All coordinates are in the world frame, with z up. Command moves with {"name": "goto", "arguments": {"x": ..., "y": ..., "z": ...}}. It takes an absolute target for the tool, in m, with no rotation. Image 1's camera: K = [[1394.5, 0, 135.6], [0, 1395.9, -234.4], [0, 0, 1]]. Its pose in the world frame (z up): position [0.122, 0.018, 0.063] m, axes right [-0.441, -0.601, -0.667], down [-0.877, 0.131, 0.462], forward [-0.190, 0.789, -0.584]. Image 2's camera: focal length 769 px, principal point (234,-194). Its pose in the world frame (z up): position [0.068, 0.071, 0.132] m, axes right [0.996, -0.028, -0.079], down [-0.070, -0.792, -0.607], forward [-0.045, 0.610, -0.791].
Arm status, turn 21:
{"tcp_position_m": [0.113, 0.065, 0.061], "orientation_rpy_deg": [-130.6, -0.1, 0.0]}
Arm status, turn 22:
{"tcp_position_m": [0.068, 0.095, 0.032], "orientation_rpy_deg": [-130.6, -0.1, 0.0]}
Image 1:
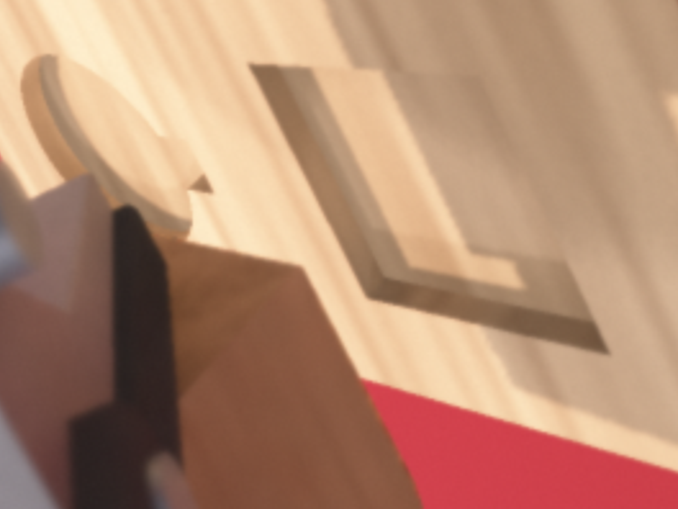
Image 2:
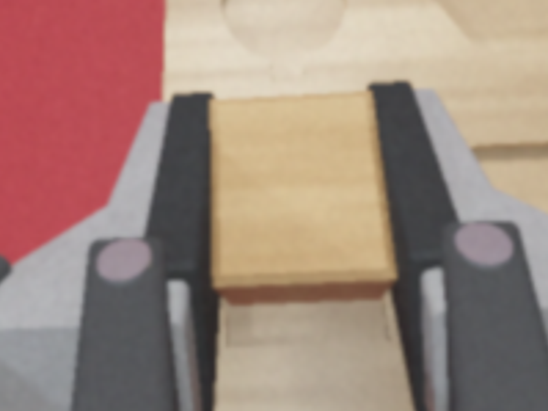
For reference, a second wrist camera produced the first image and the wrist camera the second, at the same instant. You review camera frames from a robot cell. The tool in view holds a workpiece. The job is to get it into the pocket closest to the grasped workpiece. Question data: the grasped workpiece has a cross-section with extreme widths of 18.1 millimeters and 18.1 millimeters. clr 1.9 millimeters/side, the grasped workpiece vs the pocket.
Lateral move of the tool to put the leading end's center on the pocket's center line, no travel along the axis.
{"name": "goto", "arguments": {"x": 0.068, "y": 0.094, "z": 0.032}}
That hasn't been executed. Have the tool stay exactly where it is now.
{"name": "goto", "arguments": {"x": 0.068, "y": 0.095, "z": 0.032}}
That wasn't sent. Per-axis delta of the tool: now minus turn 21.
[-0.045, 0.030, -0.029]
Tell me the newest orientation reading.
[-130.6, -0.1, 0.0]
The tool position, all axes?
[0.068, 0.095, 0.032]
